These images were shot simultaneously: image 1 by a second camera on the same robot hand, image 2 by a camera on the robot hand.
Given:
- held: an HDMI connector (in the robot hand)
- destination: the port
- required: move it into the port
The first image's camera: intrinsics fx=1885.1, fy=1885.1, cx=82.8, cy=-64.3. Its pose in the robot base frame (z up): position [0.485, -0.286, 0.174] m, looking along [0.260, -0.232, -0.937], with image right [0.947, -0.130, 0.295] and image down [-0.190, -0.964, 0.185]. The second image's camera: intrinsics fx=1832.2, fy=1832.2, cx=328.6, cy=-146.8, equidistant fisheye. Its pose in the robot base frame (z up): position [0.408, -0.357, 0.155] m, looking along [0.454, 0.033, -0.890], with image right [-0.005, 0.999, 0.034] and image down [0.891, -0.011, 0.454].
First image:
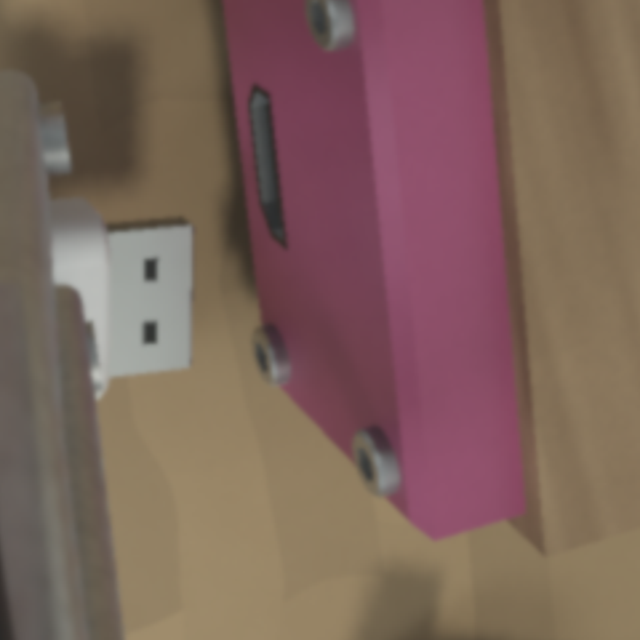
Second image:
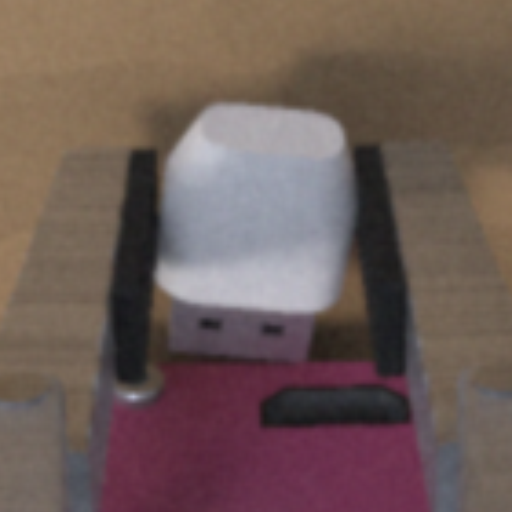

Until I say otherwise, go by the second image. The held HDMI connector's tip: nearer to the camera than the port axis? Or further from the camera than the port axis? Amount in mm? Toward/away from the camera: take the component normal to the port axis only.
nearer, 0.6 mm
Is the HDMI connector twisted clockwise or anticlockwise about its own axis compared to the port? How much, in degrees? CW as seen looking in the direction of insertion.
anticlockwise, 1 degree
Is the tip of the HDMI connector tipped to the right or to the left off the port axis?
left
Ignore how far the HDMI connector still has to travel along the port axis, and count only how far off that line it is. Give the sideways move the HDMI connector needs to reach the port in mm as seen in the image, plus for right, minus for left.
+10.2 mm
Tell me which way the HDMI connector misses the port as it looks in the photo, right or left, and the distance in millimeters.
Left, 10.2 millimeters
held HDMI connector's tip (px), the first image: [185, 288]
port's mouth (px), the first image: [266, 163]
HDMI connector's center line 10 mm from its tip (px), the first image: [84, 298]
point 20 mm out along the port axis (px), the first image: [66, 211]
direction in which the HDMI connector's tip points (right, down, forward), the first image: [0.96, -0.04, 0.29]
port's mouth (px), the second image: [335, 405]
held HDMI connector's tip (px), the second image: [236, 343]
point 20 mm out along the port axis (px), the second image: [336, 261]
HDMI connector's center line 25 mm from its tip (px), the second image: [269, 147]
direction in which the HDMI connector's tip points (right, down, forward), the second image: [-0.15, 0.88, 0.44]
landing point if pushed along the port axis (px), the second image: [238, 411]
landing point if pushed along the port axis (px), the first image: [280, 264]
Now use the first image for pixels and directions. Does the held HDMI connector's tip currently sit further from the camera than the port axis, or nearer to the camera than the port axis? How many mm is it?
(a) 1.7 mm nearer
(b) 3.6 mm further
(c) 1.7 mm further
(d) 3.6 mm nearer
b
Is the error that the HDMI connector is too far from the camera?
Yes
